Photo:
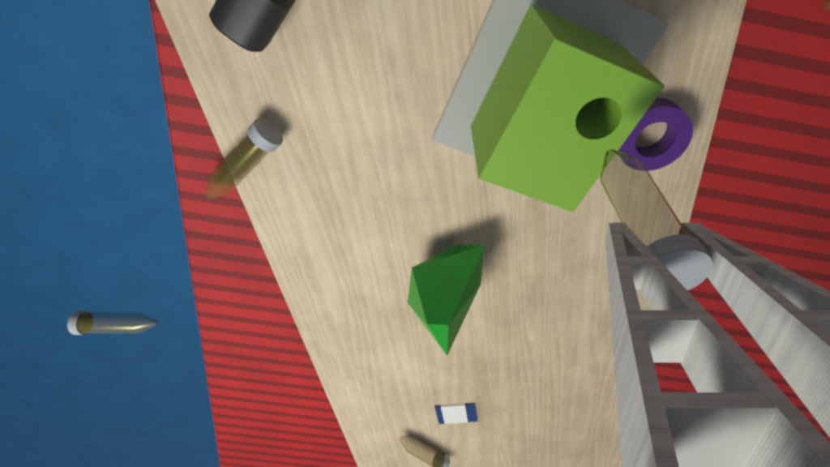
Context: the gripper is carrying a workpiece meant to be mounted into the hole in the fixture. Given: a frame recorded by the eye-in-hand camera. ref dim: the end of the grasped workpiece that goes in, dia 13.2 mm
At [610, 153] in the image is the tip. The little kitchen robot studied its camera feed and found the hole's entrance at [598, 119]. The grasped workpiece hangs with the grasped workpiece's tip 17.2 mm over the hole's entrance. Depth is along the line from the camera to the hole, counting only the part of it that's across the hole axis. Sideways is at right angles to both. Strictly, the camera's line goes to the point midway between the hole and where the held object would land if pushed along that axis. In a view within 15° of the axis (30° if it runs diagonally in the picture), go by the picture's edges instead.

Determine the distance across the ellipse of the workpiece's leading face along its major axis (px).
11 px
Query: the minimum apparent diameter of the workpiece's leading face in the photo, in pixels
8 px
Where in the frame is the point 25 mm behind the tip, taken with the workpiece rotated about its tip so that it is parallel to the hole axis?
[636, 194]
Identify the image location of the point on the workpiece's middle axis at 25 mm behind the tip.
[636, 200]
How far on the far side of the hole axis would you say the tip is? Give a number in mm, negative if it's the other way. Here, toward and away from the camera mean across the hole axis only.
+3.5
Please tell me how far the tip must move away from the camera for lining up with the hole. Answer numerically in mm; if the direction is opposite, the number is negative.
-3.5
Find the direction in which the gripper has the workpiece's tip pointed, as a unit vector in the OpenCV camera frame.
[0.00, -0.67, 0.74]
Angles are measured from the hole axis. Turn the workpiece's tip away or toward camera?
away
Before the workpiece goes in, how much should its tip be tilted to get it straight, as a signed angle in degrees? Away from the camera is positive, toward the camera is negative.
+4°
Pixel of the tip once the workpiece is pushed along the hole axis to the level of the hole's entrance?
[596, 130]
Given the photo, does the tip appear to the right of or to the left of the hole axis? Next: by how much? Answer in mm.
left, 2.6 mm
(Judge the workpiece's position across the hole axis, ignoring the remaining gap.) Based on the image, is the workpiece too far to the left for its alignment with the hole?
Yes
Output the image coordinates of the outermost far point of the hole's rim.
[608, 135]
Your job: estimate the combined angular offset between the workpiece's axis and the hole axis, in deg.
5°
